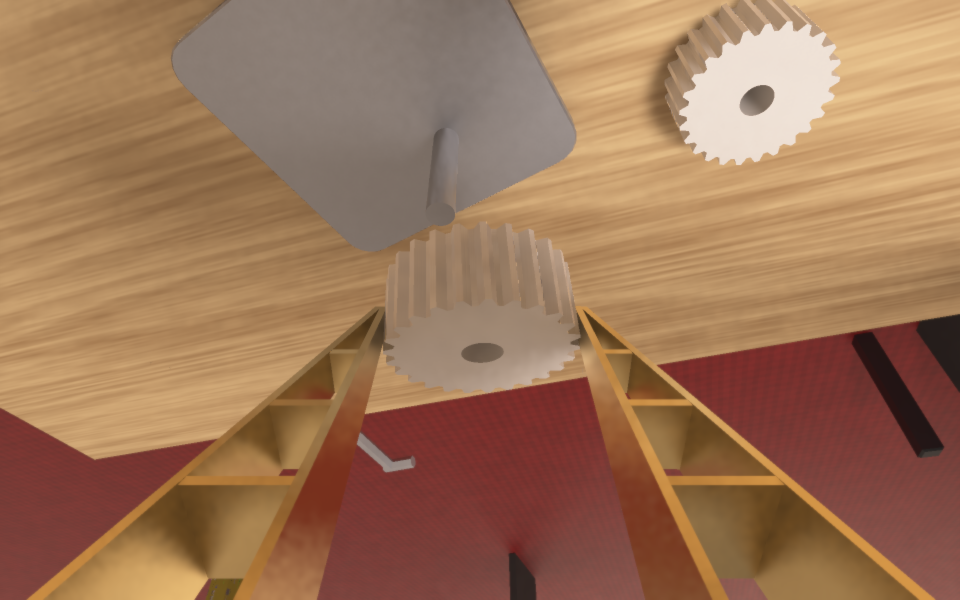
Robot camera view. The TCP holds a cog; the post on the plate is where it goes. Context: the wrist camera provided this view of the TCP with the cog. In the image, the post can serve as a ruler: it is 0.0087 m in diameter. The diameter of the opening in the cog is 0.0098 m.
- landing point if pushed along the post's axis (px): [478, 202]
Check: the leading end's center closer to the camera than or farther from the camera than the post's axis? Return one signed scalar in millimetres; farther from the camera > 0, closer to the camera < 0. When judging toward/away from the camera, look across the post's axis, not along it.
-5
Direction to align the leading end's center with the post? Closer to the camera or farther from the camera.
farther
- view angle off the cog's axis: 55.0°
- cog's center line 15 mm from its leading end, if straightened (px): [477, 328]
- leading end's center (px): [477, 281]
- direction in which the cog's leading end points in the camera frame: [-0.06, -0.84, 0.55]
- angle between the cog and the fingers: 31.4°
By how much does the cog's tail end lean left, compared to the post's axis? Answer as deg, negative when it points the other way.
-3.8
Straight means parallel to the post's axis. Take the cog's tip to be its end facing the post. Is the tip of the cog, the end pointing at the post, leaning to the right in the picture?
No
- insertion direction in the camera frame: [0.00, -0.74, 0.68]
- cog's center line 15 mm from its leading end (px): [481, 334]
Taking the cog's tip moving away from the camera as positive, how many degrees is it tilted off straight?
-9.1°
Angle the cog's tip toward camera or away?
away
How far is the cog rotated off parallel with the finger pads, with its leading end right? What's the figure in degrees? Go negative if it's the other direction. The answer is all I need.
-3.2
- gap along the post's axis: 32 mm
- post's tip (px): [440, 214]
